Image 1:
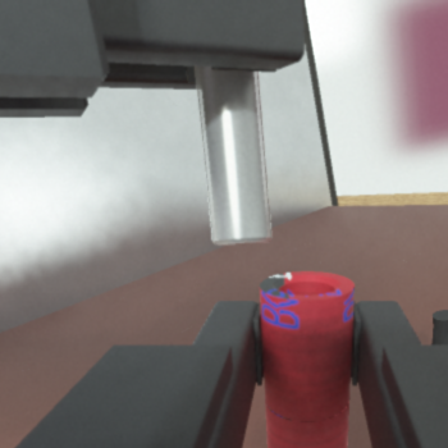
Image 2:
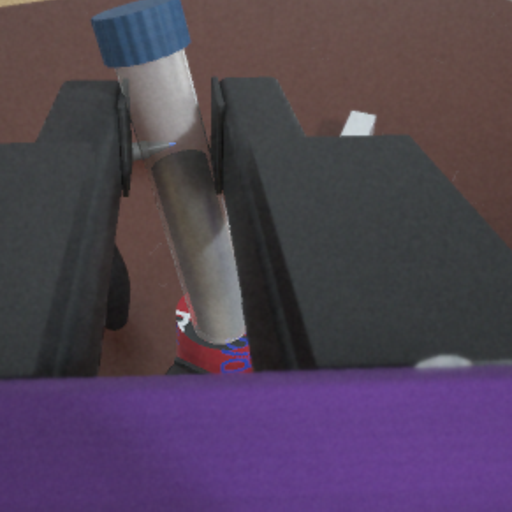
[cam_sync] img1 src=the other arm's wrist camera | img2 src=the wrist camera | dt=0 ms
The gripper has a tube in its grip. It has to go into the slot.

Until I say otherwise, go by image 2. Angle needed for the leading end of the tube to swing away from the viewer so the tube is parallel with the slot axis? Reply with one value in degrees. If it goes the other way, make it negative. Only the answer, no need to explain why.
2

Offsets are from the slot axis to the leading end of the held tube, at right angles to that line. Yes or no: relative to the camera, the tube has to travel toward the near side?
No

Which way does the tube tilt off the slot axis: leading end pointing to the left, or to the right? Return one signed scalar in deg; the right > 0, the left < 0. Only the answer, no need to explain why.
13

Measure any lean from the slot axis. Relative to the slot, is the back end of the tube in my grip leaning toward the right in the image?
No

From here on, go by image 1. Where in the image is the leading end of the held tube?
(243, 244)

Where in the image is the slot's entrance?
(306, 284)

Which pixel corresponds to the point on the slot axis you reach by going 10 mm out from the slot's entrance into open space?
(306, 246)

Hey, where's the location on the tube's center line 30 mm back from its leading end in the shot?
(230, 110)

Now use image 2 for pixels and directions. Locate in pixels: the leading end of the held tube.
(224, 323)

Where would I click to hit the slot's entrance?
(222, 312)

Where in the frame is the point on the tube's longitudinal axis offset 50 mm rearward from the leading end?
(168, 125)

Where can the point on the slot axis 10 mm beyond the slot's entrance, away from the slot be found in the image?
(223, 282)

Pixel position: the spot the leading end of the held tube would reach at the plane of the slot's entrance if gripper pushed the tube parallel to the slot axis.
(224, 364)

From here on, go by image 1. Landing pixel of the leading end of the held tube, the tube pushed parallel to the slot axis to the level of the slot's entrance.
(246, 293)

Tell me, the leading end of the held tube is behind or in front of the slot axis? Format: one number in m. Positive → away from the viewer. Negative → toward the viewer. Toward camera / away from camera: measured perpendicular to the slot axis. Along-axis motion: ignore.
-0.0061

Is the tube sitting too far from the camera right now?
No

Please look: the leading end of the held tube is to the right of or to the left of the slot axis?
left
